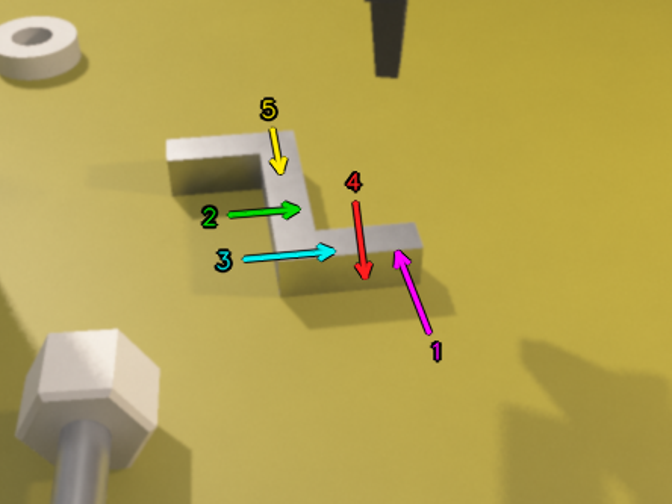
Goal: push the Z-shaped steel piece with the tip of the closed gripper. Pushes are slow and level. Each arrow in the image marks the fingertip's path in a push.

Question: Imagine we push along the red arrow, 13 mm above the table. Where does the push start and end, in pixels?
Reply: From (355, 203) to (365, 276)

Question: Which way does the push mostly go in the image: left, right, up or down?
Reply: down

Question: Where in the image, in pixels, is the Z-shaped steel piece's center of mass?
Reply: (287, 208)

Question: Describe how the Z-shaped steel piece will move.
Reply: It slides, and turns clockwise by about 15° (seen from above).
